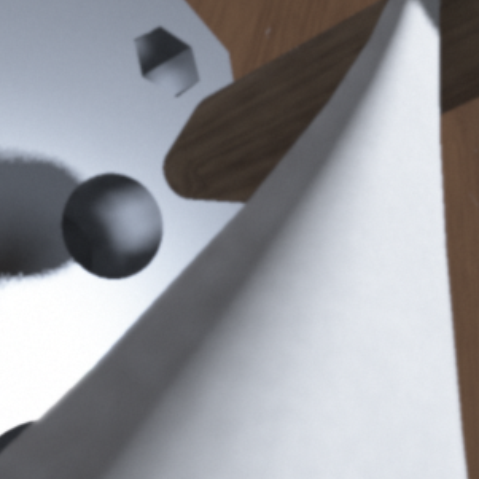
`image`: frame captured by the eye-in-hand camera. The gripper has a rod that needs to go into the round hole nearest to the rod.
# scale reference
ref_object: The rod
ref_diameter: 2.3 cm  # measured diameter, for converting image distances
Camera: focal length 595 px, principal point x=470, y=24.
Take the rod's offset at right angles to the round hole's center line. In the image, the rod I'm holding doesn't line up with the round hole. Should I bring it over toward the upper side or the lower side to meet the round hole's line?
lower
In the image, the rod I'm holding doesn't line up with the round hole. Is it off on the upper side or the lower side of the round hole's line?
upper
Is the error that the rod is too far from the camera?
No
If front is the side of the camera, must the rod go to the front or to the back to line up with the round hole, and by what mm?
To the back, 1.5 mm.
